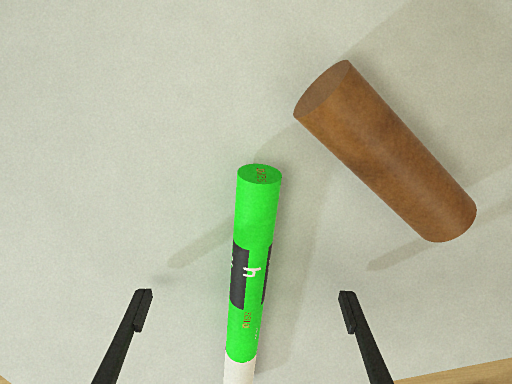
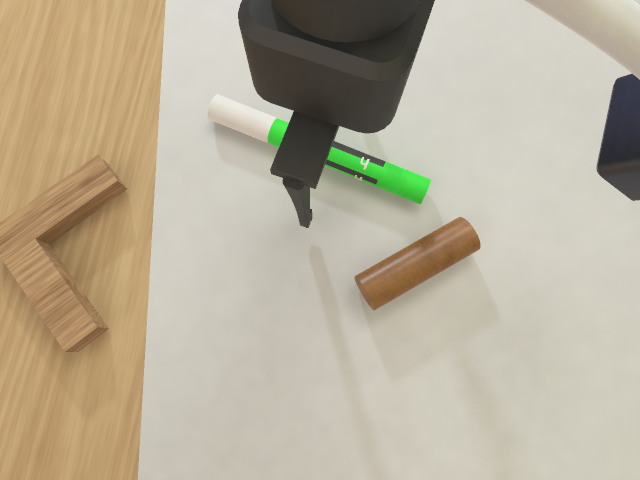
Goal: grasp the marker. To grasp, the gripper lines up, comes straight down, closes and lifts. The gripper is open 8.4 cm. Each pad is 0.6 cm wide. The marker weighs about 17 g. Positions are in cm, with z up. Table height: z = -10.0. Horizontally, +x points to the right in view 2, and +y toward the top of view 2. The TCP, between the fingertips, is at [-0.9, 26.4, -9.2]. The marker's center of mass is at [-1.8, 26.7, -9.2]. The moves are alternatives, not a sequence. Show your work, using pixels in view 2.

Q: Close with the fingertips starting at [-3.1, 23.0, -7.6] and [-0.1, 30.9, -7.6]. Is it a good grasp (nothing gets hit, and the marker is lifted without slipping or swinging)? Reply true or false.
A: Open fingertips: [294, 198] and [345, 72]
Their height above the table: 2.4 cm
Way in: clear.
Between the pads: nothing. They close 0.8 cm short of it.
Answer: false

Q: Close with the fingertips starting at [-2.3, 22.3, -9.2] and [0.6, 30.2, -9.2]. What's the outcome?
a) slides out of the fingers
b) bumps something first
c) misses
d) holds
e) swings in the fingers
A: Open fingertips: [309, 218] and [355, 96]
Their height above the table: 0.8 cm
Way in: clear.
The fingers overlap it by 0.8 cm from their tips.
Width at the pads: 1.5 cm
Once gripped, the pads press on it about 5° from head-on.
Weight: about 17 g
Center of mass: [317, 148], 1.0 cm horizontally from the middle of where it's gripped
The pads can hold that.
Answer: d

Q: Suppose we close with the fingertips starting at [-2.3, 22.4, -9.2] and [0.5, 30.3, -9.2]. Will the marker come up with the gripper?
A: Open fingertips: [307, 216] and [353, 94]
Their height above the table: 0.8 cm
Way in: clear.
The fingers overlap it by 0.8 cm from their tips.
Width at the pads: 1.5 cm
Once gripped, the pads press on it about 5° from head-on.
Weight: about 17 g
Center of mass: [317, 148], 0.9 cm horizontally from the middle of where it's gripped
The pads can hold that.
Answer: Yes

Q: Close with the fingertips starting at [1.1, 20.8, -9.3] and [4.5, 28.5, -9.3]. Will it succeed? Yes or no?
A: Open fingertips: [366, 243] and [418, 122]
Their height above the table: 0.7 cm
Way in: clear.
The fingers overlap it by 0.9 cm from their tips.
Width at the pads: 1.5 cm
Once gripped, the pads press on it head-on.
Weight: about 17 g
Center of mass: [317, 148], 5.0 cm horizontally from the middle of where it's gripped
The pads can hold that.
Answer: Yes
